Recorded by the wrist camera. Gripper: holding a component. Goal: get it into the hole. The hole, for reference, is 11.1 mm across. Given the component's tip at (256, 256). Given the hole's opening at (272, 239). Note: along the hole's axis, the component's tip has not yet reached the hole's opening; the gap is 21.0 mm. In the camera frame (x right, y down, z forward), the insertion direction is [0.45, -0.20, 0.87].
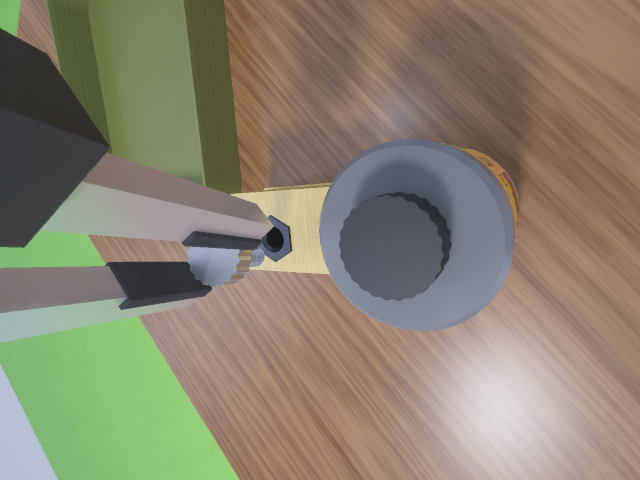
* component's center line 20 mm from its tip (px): (233, 256)
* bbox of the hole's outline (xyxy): [264, 229, 280, 248]
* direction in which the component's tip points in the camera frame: [0.30, 0.06, 0.95]
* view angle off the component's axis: 28°
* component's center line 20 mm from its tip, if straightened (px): (227, 268)
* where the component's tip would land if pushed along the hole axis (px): (279, 247)
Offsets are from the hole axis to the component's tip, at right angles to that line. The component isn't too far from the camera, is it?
No, it isn't.
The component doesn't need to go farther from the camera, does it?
Yes, it does.
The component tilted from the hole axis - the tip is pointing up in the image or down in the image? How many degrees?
11° down
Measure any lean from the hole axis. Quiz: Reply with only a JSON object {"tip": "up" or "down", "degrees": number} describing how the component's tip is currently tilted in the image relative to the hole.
{"tip": "down", "degrees": 11}
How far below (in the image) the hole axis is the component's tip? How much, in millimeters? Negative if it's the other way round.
+5.7
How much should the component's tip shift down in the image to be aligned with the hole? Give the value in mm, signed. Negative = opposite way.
-5.7
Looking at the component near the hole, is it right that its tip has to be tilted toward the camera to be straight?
Yes
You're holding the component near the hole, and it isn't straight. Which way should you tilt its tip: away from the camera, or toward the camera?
toward
